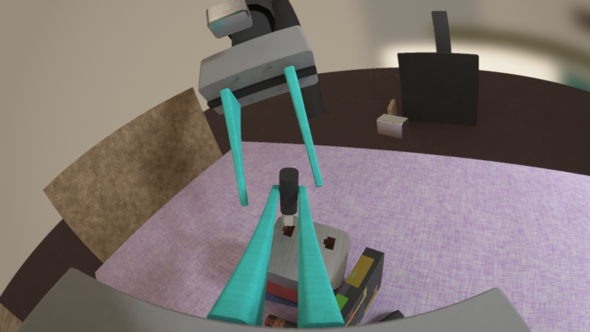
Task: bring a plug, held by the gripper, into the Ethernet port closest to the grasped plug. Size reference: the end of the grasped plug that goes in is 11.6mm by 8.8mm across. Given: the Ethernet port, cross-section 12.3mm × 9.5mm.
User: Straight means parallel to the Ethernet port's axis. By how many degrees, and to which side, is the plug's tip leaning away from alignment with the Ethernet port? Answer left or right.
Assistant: 5 degrees, right
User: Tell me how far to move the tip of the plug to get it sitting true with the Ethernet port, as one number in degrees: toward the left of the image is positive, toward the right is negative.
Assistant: 5°
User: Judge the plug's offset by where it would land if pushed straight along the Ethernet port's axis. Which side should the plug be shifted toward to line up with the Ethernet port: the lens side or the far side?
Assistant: the lens side
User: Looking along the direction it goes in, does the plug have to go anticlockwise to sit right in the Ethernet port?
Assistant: No
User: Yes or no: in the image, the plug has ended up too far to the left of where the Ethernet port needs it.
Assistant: Yes
